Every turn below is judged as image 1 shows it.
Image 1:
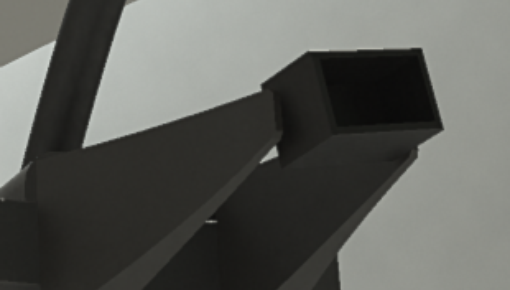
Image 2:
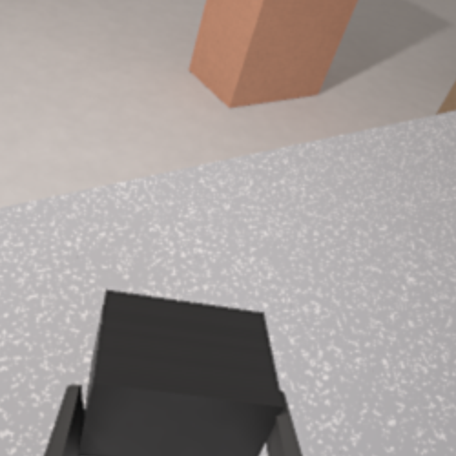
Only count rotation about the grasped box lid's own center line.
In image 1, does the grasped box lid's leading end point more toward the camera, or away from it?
Toward

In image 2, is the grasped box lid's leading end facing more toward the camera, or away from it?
Away

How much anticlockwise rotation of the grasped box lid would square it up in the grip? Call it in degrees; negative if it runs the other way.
-11.2

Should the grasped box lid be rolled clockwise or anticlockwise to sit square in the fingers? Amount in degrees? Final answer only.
11.2° clockwise
